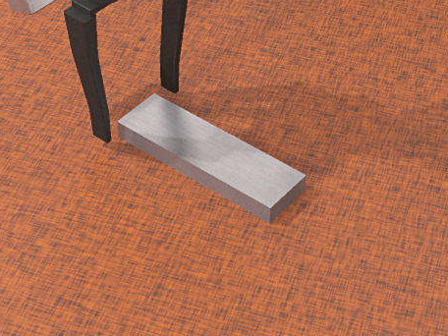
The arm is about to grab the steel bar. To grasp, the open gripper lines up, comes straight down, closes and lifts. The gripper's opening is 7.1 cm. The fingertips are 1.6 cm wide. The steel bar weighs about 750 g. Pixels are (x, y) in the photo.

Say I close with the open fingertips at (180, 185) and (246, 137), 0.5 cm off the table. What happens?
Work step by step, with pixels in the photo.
Way in: clear.
The fingers overlap it by 1.0 cm from their tips.
Width at the pads: 4.3 cm
Once gripped, the pads press on it head-on.
Weight: about 750 g
Center of mass: (209, 155), 0.5 cm horizontally from the middle of where it's gripped
The pads can hold that.
Answer: It's held firmly, and lifts cleanly.
